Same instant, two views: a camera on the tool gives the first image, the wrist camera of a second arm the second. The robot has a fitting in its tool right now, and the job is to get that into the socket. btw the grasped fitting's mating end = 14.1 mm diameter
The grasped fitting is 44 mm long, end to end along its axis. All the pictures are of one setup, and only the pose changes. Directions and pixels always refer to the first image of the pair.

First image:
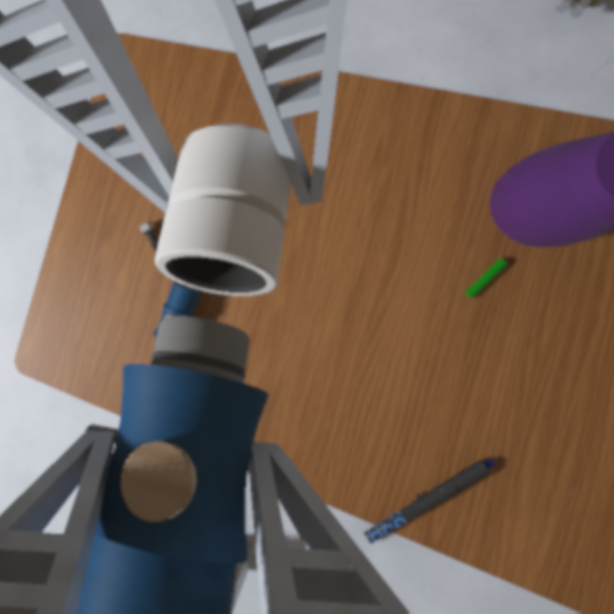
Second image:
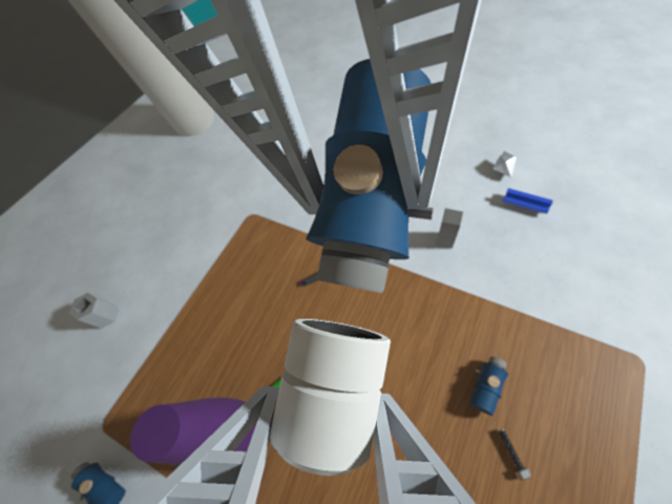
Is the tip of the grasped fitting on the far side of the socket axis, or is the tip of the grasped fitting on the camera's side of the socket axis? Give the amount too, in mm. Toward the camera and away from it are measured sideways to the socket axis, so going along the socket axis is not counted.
Camera's side, 0.2 mm
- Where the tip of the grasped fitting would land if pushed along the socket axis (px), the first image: [215, 275]

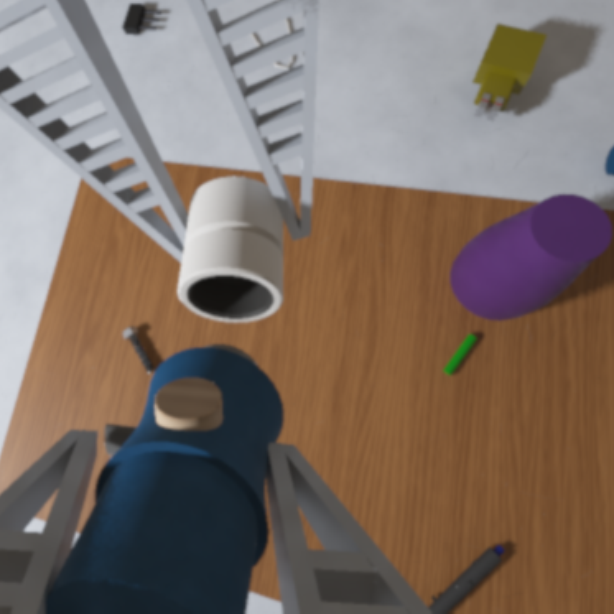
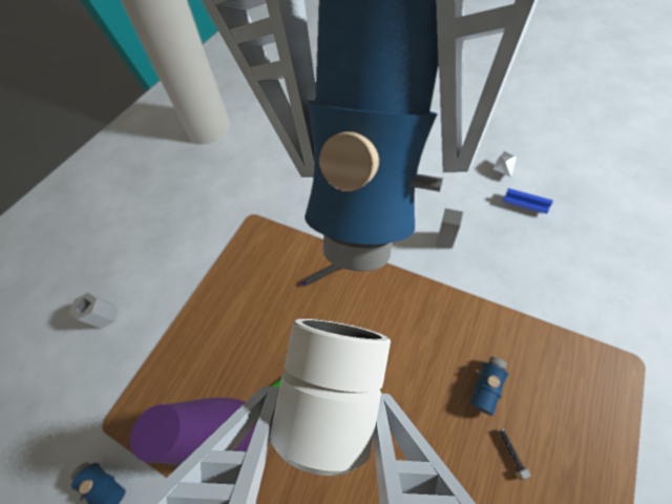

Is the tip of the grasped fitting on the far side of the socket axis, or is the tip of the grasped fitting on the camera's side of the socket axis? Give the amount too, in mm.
0.0 mm
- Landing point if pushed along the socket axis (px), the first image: [230, 298]
